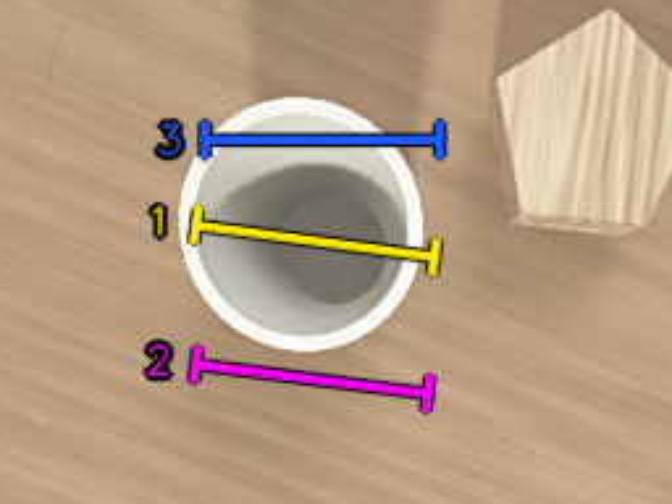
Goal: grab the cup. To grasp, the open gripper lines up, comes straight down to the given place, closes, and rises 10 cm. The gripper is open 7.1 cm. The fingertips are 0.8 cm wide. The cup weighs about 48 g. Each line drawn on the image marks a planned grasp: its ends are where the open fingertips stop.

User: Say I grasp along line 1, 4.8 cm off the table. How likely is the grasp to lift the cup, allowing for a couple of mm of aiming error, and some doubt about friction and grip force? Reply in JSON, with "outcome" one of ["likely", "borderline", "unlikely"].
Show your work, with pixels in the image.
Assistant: Open fingertips: [196, 225] and [434, 257]
Way in: clear.
The fingers overlap it by 4.0 cm from their tips.
Width at the pads: 5.9 cm
Once gripped, the pads press on it head-on.
Weight: about 48 g
Center of mass: [321, 241], 0.1 cm horizontally from the middle of where it's gripped
The pads can hold that.
Answer: {"outcome": "likely"}
